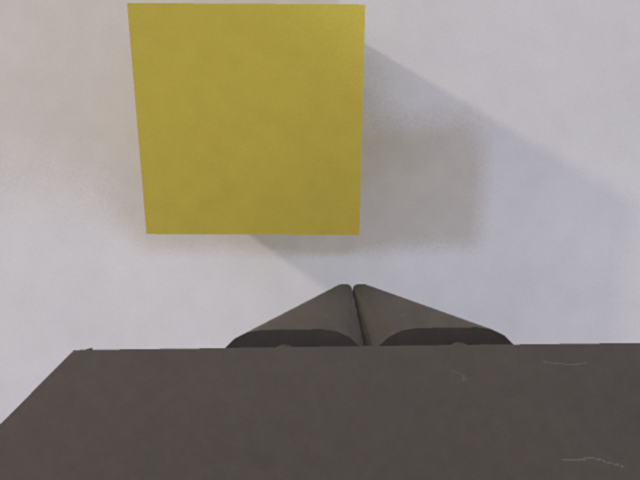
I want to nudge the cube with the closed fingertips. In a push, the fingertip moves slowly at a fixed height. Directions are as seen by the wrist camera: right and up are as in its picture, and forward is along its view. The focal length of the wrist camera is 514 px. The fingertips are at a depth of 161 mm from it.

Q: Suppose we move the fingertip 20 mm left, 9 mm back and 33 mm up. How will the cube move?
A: It slides along with almost no turn.
